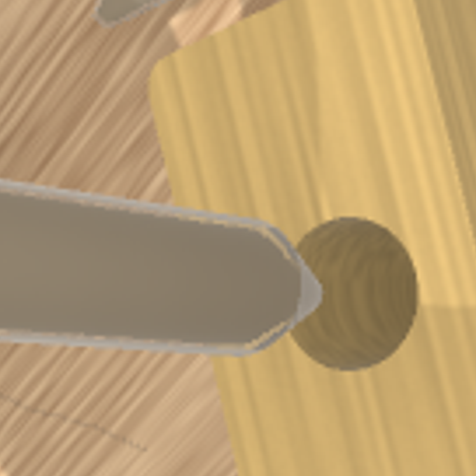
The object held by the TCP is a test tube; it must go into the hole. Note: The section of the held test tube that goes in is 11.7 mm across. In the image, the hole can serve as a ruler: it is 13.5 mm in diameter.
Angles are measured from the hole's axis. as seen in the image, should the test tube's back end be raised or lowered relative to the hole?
it should be lowered.

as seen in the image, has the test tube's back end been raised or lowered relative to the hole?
it's been raised.

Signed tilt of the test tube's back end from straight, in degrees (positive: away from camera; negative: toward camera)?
-2°

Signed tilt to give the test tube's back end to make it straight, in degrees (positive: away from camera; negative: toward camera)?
+2°

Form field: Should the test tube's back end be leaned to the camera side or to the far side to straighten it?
The back end should be leaned 2° to the far side.

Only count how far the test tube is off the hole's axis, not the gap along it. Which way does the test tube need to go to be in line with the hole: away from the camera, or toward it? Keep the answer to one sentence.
It needs to go toward the camera.

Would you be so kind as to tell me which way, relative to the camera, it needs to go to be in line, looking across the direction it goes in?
Toward the camera
